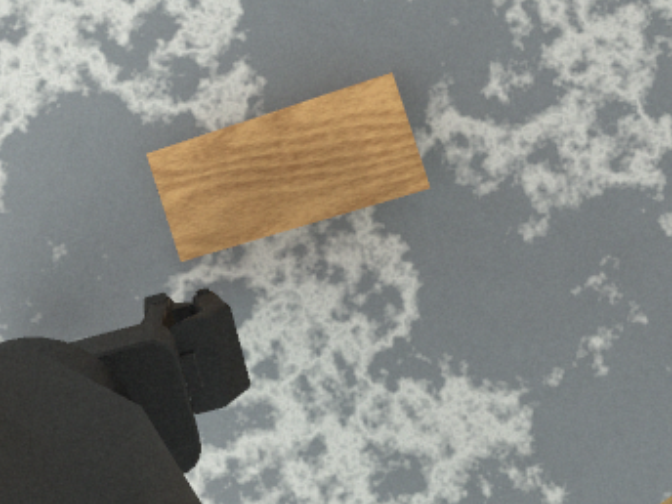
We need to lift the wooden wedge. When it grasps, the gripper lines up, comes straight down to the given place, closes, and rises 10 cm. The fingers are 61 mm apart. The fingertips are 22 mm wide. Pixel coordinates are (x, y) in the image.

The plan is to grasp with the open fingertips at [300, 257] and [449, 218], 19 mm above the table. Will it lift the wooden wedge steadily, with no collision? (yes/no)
no
